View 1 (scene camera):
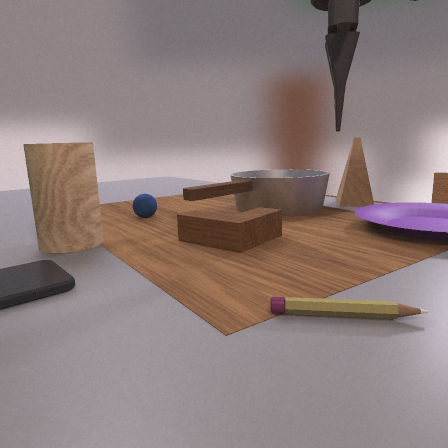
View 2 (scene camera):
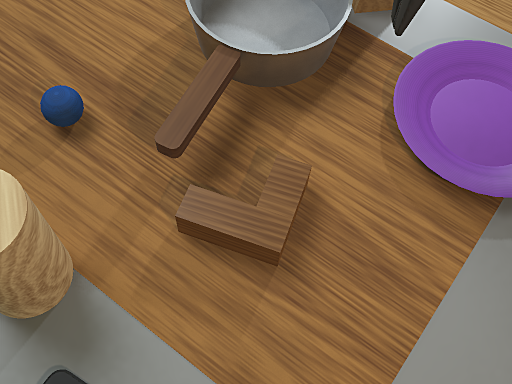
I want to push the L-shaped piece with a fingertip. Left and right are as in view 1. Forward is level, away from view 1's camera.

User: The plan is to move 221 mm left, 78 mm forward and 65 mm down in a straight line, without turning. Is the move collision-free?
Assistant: Yes.
